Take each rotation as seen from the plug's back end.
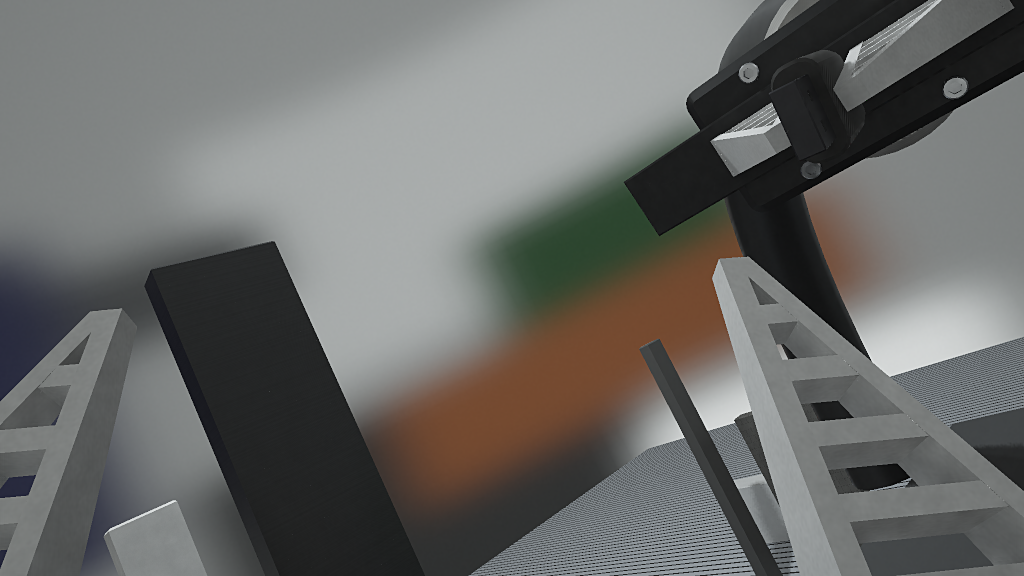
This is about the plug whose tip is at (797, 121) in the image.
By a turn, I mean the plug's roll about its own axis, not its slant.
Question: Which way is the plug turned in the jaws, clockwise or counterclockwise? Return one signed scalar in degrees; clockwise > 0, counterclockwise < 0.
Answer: -7

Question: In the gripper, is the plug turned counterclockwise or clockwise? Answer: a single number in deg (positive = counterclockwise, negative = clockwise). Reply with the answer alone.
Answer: 7
